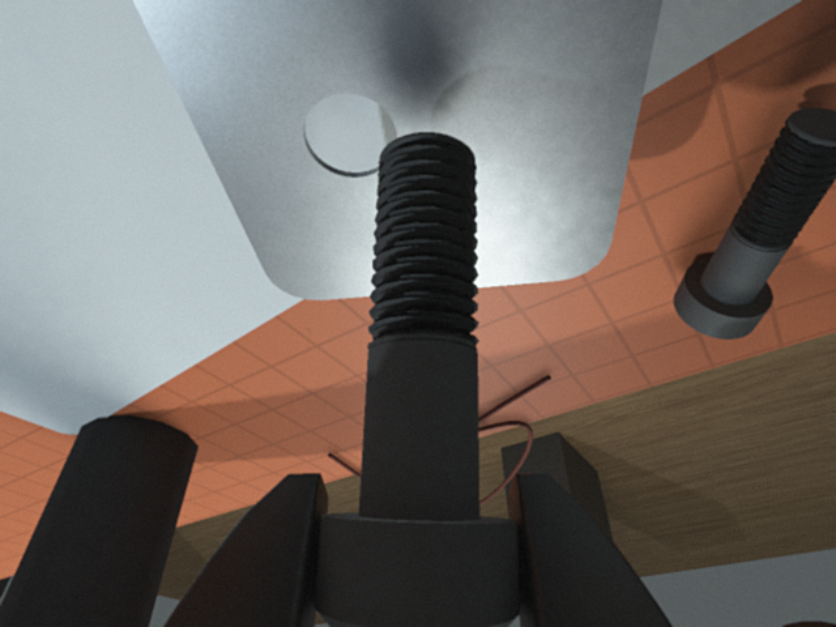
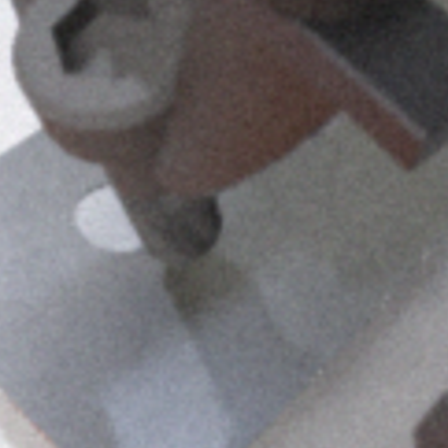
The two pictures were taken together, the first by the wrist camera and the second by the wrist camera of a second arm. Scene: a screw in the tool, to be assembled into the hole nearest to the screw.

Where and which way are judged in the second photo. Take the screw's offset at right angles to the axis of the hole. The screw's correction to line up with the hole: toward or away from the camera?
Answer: Away
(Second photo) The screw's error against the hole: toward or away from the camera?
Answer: Toward
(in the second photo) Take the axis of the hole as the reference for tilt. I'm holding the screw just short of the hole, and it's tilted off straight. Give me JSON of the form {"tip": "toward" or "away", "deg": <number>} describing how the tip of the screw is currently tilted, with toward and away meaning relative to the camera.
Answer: {"tip": "away", "deg": 16}
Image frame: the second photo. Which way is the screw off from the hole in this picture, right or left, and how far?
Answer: Right, 15.1 mm
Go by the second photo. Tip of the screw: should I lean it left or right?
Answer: Left.
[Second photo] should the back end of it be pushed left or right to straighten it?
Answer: right
